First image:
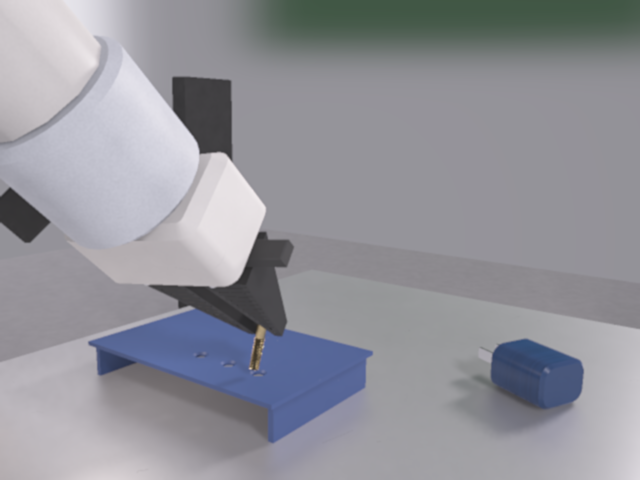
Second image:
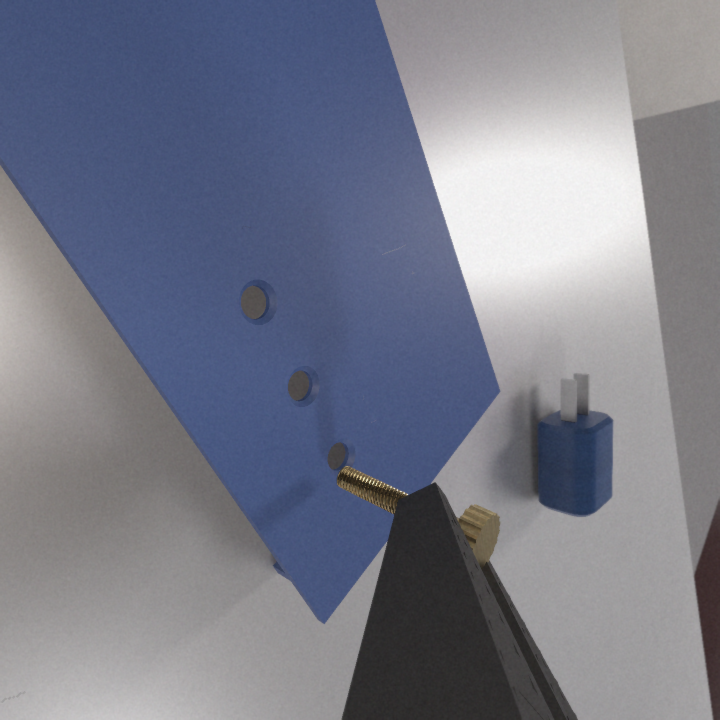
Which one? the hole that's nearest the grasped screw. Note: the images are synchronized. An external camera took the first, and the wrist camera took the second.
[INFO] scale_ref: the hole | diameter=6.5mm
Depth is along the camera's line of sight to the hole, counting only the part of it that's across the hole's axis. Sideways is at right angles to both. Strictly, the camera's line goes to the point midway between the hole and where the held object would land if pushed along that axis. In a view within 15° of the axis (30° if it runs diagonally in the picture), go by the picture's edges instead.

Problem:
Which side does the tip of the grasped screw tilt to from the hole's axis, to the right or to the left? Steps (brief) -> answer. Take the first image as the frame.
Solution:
Tip at [253, 368]
20 mm back along its center line: [261, 331]
If it were straight, that would be at [253, 329]
The difference has a component of 7.3 px to the right
At about 2.07 px/mm, that's 7.3 / 2.07 = 3.5 mm
Its rear end leans asin(3.5 / 20) = 10° that way, so its tip points to the left
Answer: Left

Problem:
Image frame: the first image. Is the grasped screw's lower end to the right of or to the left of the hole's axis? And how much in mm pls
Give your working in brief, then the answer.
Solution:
Tip at [253, 368], hole at [258, 372]
Gap along the axis ≈ 3.9 mm
Pushed straight in, it lands at [254, 375]
Its miss has a component of 4.3 px to the left
Scale that way ≈ 2.02 px/mm
Offset = 4.3 / 2.02 = 2.1 mm
Answer: Left, 2.1 mm

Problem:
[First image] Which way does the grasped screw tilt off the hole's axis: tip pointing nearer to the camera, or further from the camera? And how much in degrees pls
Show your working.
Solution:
Tip at [253, 368]
20 mm back along its center line: [261, 331]
If it were straight, that would be at [253, 329]
The difference has a component of 1.7 px nearer to the camera
At about 0.66 px/mm, that's 1.7 / 0.66 = 2.6 mm
Its rear end leans asin(2.6 / 20) = 7° that way, so its tip points further from the camera
Answer: Further, 7°

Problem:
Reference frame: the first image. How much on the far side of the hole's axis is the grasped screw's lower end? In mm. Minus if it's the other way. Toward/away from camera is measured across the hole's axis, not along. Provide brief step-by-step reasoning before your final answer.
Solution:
The first image: tip at [253, 368], hole at [258, 372]
The second image: tip at [343, 476], hole at [341, 457]
Let g be the gap along the axis, d the offset away from the first image's camera, and s the offset to the right in the first image
s ≈ -2.1 mm
In the first image it looks 2.3 mm out along the axis: 0.93 g + 0.38 d = 2.3
In the second image it looks 3.7 mm across the axis (down is positive): -0.99 d - 0.12 s = 3.7
Solving: g = 3.9 mm, d = -3.5 mm
Answer: -3.5
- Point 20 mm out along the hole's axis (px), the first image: [258, 334]
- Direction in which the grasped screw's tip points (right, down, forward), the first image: [-0.20, 0.94, 0.29]
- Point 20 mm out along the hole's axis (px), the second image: [409, 478]
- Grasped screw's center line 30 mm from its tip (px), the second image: [467, 536]
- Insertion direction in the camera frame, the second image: [-0.70, -0.07, 0.71]
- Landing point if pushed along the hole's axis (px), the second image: [331, 472]
